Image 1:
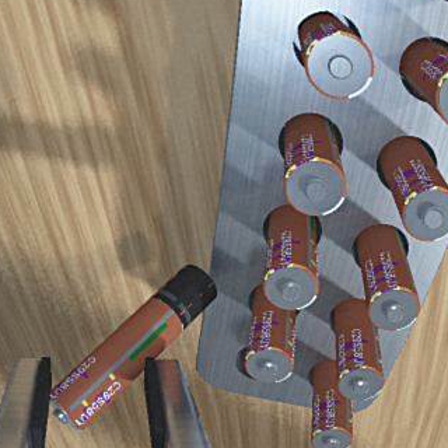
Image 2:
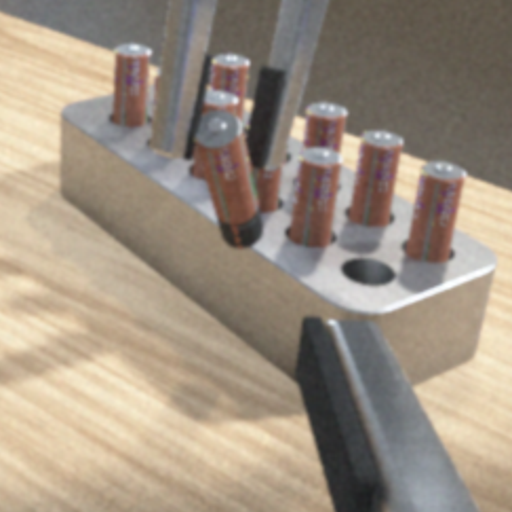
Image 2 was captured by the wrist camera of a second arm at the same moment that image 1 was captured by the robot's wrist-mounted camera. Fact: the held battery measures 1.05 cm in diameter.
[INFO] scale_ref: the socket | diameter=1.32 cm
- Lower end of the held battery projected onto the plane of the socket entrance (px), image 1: (203, 272)
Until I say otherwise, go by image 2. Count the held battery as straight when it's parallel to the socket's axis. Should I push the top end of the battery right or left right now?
Right
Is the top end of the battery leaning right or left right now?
Left
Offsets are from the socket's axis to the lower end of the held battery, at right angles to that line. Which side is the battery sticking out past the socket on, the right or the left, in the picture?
left
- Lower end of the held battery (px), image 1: (200, 281)
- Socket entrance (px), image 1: (259, 363)
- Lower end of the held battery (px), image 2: (242, 231)
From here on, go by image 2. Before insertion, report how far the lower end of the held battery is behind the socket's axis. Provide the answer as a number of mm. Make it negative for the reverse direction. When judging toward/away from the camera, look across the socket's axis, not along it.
5.2
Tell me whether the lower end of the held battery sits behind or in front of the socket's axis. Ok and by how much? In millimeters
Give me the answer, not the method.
5.2 mm behind
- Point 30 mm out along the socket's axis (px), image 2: (386, 157)
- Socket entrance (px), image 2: (368, 271)
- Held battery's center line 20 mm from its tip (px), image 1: (142, 337)
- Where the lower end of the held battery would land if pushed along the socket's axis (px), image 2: (241, 244)
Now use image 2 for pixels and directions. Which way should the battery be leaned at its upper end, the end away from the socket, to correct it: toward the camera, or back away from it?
Back away from it
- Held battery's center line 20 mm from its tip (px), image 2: (231, 188)
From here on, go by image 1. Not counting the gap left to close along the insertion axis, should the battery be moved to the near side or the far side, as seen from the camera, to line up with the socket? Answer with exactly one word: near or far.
far
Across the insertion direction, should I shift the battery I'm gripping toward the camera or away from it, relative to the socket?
I should shift it away from the camera.
